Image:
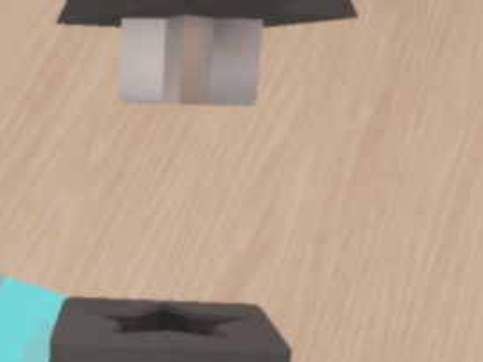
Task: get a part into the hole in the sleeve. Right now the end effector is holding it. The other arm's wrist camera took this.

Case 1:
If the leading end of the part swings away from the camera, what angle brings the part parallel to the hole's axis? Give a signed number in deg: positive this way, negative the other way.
-1

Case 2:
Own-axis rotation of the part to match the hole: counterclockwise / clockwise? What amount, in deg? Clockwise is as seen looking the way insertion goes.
Clockwise, 25°
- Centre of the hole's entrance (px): (165, 319)
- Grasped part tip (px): (189, 104)
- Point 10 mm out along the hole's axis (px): (170, 250)
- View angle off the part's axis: 90°
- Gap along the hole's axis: 29.5 mm
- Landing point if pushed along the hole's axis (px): (175, 318)
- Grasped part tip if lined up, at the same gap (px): (178, 104)
